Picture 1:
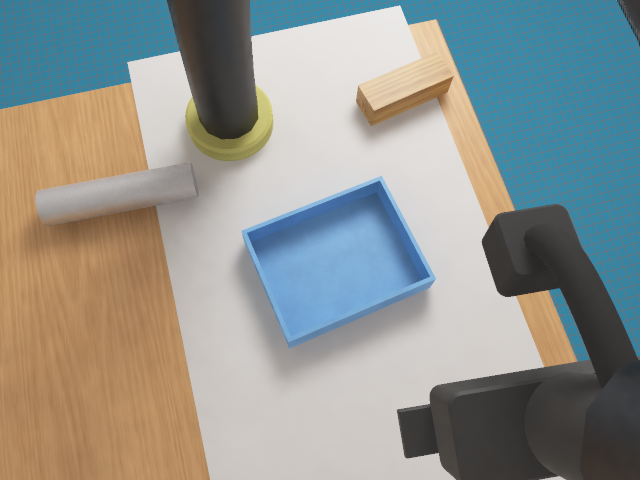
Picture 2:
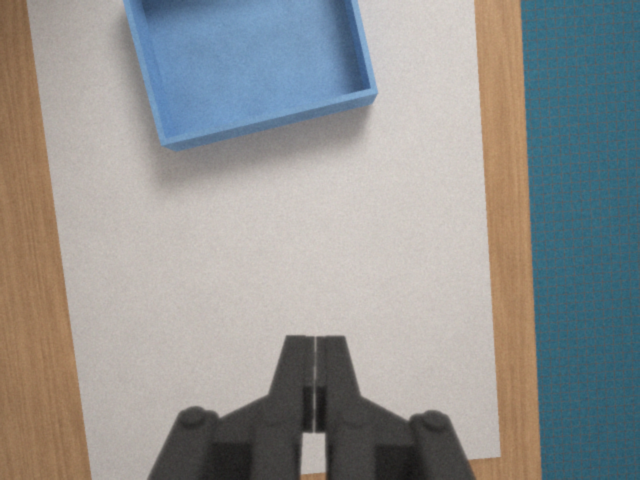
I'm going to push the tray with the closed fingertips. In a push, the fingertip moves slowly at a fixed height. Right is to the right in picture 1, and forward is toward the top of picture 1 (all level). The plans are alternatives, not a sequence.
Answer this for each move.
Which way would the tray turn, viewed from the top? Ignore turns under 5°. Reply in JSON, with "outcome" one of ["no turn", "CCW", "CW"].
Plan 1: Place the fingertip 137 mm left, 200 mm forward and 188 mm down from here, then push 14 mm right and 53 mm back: {"outcome": "CCW"}
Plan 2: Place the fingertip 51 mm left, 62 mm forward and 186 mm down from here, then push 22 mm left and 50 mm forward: {"outcome": "CW"}
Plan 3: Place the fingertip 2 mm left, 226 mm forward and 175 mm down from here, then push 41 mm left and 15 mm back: {"outcome": "CCW"}
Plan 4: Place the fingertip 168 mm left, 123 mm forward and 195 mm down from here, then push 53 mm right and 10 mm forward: {"outcome": "no turn"}
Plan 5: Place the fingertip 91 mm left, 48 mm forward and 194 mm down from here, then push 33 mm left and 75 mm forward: {"outcome": "CW"}
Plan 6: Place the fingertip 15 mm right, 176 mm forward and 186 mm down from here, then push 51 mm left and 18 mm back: {"outcome": "no turn"}
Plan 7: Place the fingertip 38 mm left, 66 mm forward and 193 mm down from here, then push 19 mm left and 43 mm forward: {"outcome": "no turn"}
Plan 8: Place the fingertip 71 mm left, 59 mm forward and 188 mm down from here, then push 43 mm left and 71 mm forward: {"outcome": "CW"}
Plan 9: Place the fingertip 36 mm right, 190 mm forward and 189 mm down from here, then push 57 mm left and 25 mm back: {"outcome": "no turn"}
